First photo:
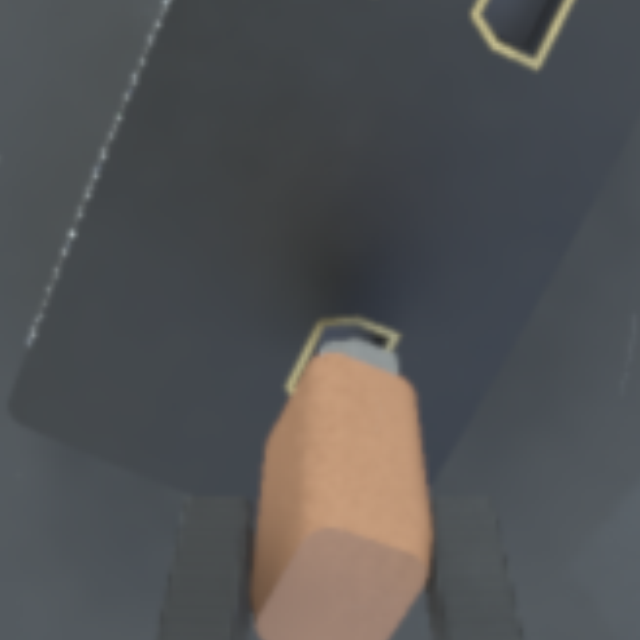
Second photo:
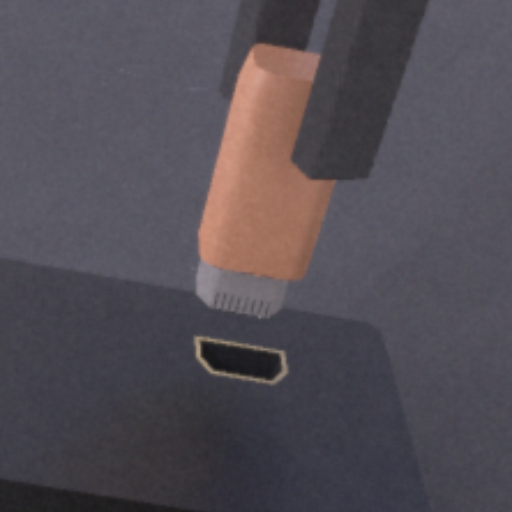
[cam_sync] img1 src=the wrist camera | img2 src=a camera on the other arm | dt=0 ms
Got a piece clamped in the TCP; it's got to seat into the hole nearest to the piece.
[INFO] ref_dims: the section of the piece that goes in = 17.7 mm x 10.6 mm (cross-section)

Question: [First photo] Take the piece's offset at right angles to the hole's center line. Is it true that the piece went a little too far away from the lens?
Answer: No
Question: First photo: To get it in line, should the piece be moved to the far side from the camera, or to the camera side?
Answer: To the far side from the camera, 5.3 mm.
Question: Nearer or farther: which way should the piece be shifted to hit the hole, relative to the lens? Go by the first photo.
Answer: Farther
